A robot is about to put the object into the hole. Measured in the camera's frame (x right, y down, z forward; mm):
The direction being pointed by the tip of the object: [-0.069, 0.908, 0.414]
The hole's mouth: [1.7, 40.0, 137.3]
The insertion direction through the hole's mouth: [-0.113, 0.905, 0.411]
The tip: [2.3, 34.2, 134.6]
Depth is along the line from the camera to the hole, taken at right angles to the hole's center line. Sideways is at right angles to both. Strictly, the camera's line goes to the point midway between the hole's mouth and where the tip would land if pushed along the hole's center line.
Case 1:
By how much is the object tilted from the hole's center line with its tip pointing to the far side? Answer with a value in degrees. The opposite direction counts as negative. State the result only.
0

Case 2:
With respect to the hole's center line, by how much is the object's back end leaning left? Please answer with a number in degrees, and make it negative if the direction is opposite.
3

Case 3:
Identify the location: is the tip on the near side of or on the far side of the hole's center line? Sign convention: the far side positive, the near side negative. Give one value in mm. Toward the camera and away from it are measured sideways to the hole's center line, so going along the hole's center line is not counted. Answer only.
0.0
